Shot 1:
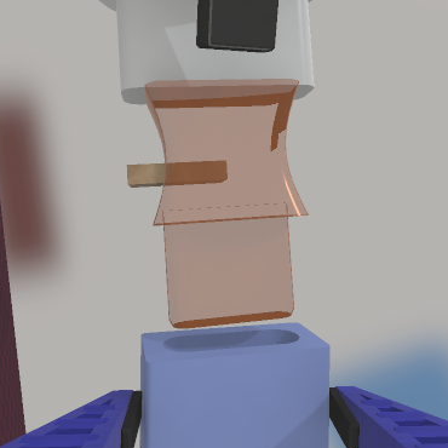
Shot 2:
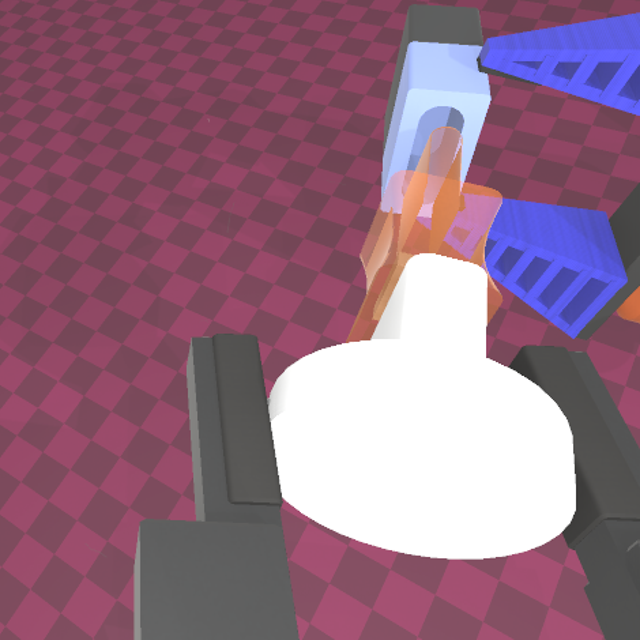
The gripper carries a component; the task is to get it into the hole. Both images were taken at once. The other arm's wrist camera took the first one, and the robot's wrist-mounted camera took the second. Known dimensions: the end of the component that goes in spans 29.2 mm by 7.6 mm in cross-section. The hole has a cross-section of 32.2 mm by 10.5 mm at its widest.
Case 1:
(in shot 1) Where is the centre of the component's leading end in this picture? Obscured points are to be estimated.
(233, 319)
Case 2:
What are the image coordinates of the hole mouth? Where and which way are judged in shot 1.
(232, 339)
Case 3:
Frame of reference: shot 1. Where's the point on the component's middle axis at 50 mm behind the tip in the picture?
(219, 105)
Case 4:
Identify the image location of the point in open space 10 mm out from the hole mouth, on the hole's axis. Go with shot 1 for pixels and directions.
(233, 296)
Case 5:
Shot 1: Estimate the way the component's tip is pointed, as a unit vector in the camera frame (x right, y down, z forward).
[0.06, 1.00, -0.04]
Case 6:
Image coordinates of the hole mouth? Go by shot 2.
(431, 157)
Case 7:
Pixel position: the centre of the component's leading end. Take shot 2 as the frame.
(431, 168)
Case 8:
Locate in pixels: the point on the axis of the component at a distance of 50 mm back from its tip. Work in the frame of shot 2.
(417, 316)
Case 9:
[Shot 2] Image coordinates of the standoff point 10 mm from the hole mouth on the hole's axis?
(432, 181)
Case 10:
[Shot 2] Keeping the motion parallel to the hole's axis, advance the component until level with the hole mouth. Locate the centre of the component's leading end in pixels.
(431, 157)
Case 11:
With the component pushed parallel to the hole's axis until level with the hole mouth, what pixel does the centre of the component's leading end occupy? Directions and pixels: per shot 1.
(232, 339)
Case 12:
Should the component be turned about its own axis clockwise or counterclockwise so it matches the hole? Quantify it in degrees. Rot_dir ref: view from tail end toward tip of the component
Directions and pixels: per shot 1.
Counterclockwise, 6°
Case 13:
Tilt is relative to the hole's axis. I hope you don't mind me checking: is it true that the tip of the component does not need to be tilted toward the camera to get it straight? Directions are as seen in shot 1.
Yes
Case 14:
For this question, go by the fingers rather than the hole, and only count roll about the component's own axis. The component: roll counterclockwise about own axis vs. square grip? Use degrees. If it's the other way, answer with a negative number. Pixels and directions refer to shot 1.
1
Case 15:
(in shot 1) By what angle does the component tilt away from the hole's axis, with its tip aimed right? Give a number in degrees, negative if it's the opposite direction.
4
